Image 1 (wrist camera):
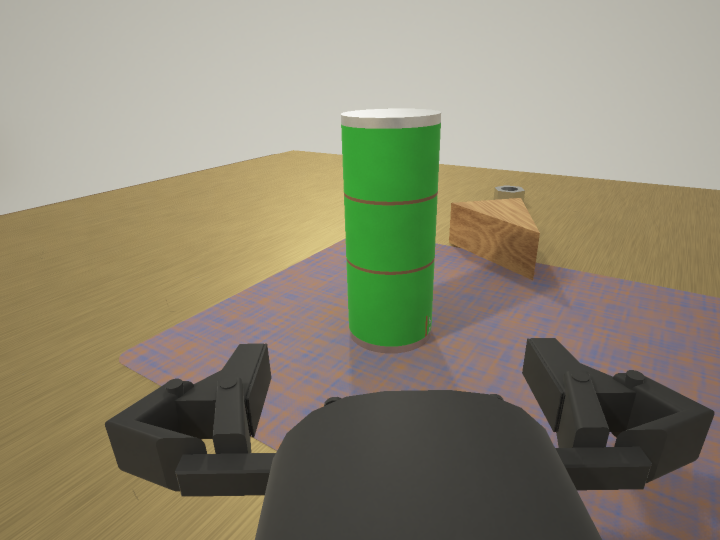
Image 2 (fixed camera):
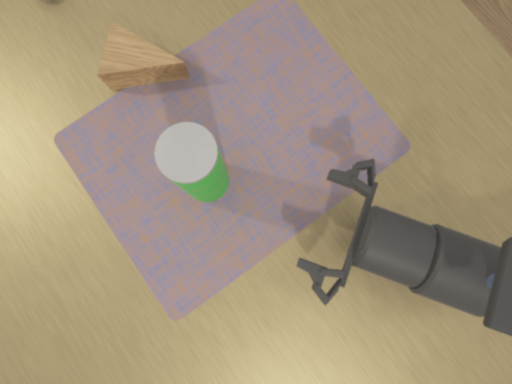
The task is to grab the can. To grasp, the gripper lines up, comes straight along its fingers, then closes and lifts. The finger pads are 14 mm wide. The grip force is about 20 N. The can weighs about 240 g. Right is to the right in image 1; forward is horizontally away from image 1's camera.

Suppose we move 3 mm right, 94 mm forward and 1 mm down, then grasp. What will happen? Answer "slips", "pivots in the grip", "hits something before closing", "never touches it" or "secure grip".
never touches it
